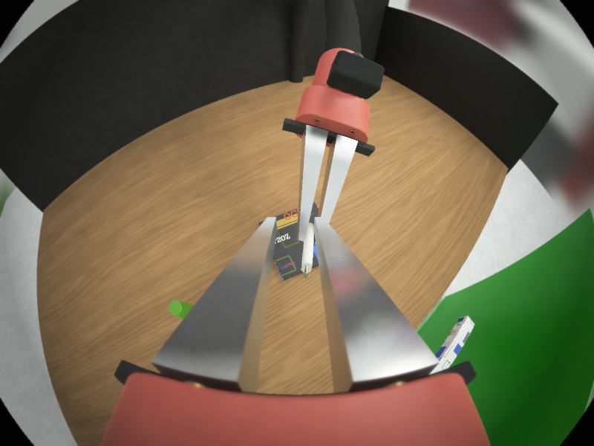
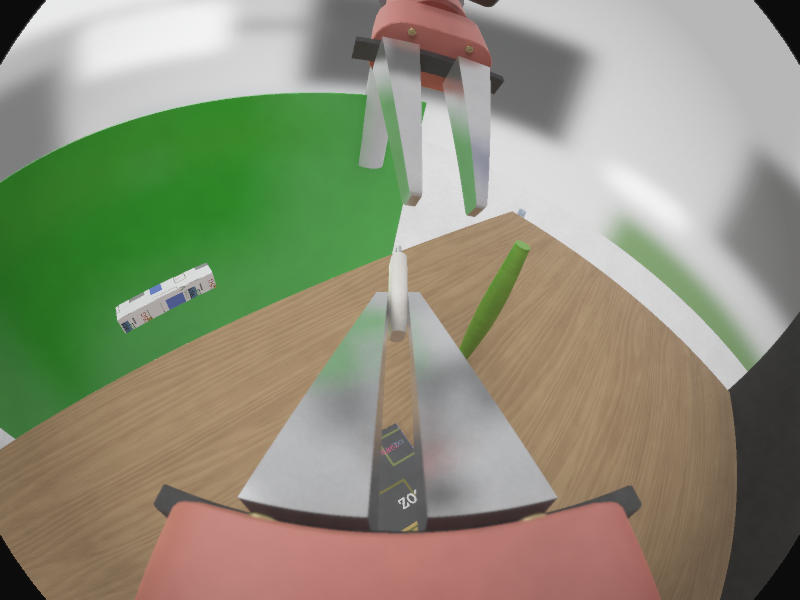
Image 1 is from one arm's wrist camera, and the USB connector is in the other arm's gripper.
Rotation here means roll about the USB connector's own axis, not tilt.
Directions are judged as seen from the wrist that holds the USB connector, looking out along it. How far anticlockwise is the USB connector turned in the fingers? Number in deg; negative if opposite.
-11
